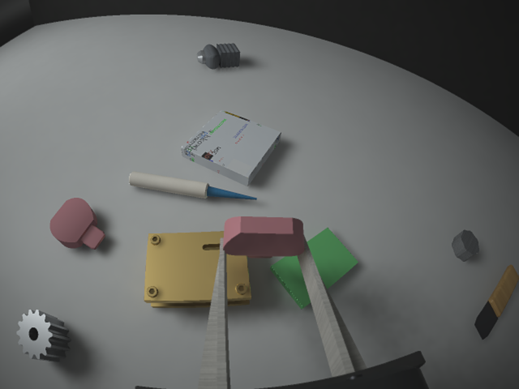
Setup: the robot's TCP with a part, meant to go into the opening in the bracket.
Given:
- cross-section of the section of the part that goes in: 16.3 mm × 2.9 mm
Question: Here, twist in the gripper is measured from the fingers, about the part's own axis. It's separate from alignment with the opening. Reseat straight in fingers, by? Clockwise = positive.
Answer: -5.3°
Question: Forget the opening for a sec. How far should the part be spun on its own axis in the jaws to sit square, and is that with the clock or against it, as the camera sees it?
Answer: 5.3 degrees against the clock
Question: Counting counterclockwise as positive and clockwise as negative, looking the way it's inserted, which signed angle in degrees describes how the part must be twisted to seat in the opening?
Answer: 7.0°
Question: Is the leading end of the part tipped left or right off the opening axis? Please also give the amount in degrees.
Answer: Right, 2.7°
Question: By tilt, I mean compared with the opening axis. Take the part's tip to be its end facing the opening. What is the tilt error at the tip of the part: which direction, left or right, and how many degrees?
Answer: Right, 2.7°
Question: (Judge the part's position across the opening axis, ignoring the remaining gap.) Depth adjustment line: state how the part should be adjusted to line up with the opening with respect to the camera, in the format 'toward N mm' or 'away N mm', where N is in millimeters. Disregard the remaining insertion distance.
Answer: away 4.1 mm
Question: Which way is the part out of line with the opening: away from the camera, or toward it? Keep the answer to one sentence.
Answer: It is out of line toward the camera.
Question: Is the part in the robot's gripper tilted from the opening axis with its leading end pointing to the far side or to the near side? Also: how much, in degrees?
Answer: Far side, 8.6°
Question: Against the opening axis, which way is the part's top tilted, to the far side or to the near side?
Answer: Near side
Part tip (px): x=259, y=256
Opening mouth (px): x=216, y=246
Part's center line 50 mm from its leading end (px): x=266, y=228
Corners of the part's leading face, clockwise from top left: x=248, y=254, x=270, y=254, x=270, y=258, x=248, y=257
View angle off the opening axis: 24.7°
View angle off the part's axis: 14.5°
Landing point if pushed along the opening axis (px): x=259, y=256
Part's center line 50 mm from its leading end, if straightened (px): x=271, y=213
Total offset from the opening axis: 27.7 mm
